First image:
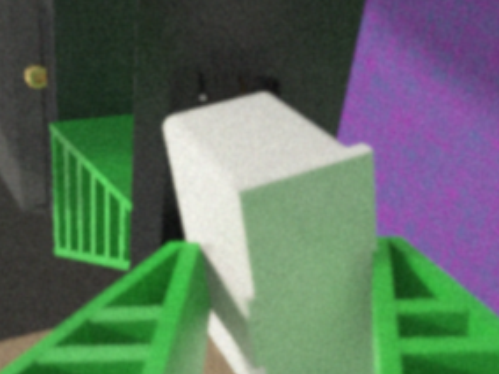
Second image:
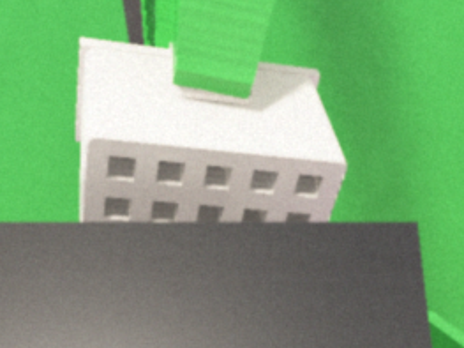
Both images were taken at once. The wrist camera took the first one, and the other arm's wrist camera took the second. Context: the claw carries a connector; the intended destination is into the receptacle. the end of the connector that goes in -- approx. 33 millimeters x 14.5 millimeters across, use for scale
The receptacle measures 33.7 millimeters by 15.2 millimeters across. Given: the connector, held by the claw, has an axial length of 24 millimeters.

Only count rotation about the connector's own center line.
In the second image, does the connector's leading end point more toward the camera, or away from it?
Toward
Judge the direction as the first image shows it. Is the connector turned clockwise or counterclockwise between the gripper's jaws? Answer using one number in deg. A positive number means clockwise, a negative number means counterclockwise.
-1.8
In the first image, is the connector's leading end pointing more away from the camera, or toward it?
Away
